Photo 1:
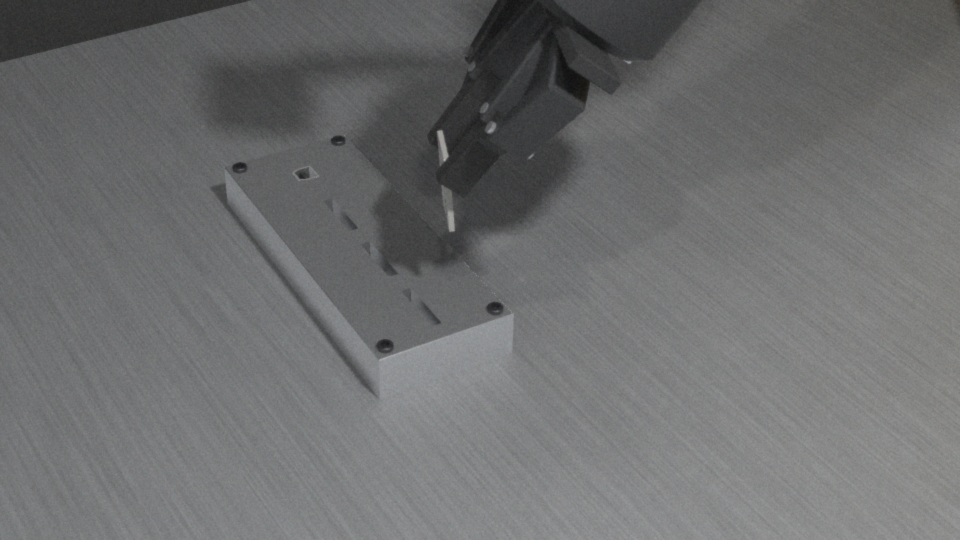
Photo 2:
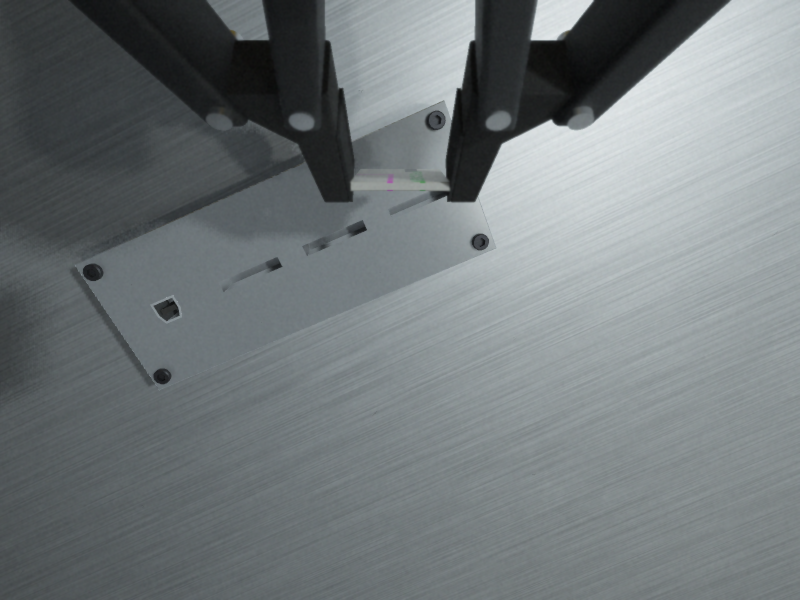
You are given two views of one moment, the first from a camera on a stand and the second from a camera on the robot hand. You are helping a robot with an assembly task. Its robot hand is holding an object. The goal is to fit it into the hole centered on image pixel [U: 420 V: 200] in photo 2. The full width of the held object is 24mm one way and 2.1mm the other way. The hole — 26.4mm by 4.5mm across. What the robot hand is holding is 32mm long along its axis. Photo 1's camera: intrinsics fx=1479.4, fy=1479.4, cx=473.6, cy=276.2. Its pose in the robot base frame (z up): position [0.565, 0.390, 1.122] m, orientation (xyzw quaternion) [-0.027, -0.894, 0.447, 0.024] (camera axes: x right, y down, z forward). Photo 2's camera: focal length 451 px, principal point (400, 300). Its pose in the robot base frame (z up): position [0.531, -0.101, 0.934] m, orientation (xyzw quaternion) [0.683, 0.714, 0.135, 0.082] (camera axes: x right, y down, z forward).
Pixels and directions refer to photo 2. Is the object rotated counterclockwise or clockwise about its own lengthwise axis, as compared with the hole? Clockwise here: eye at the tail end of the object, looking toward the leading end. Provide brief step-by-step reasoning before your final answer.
Across its leading end, its midline runs from (360, 172) to (439, 172)
Matched to the hole, that would run from (364, 187) to (436, 156)
So it's rolled about 23° clockwise
Final answer: Clockwise
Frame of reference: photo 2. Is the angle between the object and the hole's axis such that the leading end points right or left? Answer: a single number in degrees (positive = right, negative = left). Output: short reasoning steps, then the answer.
Leading end at (399, 172)
30 mm back along its center line: (399, 185)
If it were straight, that would be at (408, 176)
The difference has a component of 8.3 px left
At about 4.07 px/mm, that's 8.3 / 4.07 = 2.0 mm
Its tail end leans asin(2.0 / 30) = 4° that way, so its leading end points right
Final answer: 4
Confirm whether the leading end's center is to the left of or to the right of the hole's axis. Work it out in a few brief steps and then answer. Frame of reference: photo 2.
Leading end at (399, 172), hole at (420, 200)
Gap along the axis ≈ 36.1 mm
Pushed straight in, it lands at (393, 168)
Its miss has a component of 27.5 px left
Scale that way ≈ 2.57 px/mm
Offset = 27.5 / 2.57 = 10.7 mm
Final answer: Left
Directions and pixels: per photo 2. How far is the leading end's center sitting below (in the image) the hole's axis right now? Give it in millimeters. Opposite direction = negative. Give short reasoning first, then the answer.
Leading end at (399, 172), hole at (420, 200)
Gap along the axis ≈ 36.1 mm
Pushed straight in, it lands at (393, 168)
Its miss has a component of 32.0 px toward the top of the picture
Scale that way ≈ 2.65 px/mm
Offset = 32.0 / 2.65 = 12.1 mm
Final answer: -12.1
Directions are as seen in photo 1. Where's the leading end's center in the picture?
(448, 216)
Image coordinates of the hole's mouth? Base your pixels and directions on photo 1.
(421, 306)
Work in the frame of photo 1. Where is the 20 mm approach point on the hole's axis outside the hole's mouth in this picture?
(421, 266)
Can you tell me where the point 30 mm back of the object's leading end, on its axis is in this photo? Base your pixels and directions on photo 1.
(443, 149)
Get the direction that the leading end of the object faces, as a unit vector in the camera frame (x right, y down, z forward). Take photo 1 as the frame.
[0.06, 0.83, 0.55]
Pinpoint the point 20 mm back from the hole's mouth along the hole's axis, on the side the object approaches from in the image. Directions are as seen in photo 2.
(427, 206)
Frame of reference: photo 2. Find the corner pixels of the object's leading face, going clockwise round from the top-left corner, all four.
(360, 168), (439, 168), (438, 175), (361, 175)
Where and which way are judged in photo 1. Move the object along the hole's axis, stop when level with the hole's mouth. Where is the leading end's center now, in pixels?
(447, 288)
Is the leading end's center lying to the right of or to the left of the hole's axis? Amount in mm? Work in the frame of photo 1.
Right, 10.9 mm
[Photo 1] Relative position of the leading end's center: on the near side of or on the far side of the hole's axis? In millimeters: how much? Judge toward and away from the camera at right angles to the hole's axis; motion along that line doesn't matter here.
Far side, 11.9 mm
